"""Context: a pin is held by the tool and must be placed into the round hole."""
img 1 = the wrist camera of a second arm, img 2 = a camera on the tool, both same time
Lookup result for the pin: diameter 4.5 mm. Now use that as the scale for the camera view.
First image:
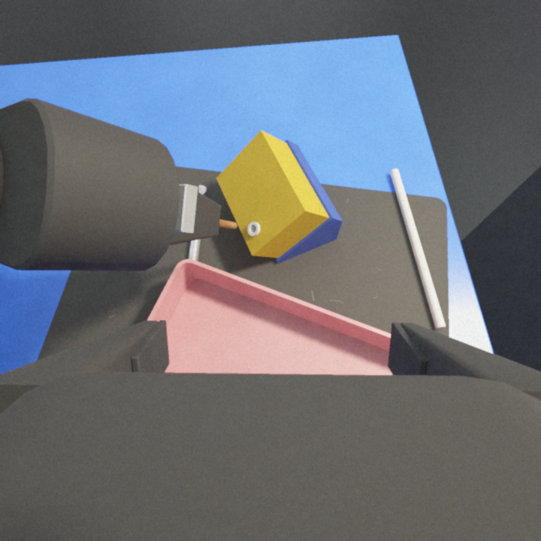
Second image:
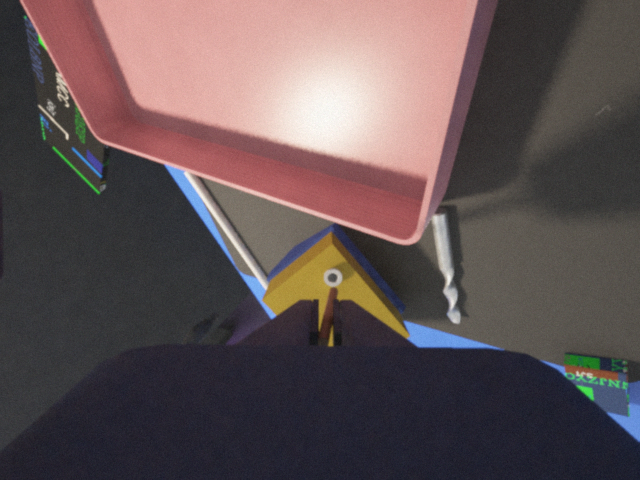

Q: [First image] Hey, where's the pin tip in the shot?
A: (234, 225)
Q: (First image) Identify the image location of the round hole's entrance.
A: (252, 228)
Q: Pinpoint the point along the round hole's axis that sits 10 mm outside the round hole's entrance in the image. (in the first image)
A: (243, 227)
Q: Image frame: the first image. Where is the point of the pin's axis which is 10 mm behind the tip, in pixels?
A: (225, 224)
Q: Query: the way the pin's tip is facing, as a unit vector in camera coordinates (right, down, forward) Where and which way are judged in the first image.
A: [0.52, 0.02, 0.85]
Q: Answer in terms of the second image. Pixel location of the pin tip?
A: (333, 291)
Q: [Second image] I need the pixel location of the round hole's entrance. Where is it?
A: (333, 277)
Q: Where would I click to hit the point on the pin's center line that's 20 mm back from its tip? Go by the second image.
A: (329, 309)
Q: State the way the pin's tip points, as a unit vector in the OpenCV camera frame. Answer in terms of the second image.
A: [0.13, -0.29, 0.95]
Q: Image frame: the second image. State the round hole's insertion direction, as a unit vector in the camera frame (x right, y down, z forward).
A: [0.02, -0.28, 0.96]
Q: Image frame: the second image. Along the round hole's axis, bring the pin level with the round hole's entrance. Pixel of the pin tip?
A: (333, 277)
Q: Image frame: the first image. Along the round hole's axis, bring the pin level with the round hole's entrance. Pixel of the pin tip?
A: (252, 229)
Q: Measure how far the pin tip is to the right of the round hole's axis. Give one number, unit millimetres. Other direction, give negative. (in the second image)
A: 0
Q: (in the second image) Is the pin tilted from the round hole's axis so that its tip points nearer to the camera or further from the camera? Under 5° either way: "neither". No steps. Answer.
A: neither
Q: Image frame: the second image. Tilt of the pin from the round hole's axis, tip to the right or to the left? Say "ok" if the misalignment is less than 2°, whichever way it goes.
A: right
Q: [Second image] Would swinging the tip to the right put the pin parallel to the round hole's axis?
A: no
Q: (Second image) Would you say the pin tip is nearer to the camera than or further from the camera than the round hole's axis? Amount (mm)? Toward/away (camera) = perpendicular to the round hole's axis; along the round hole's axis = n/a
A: 0 mm
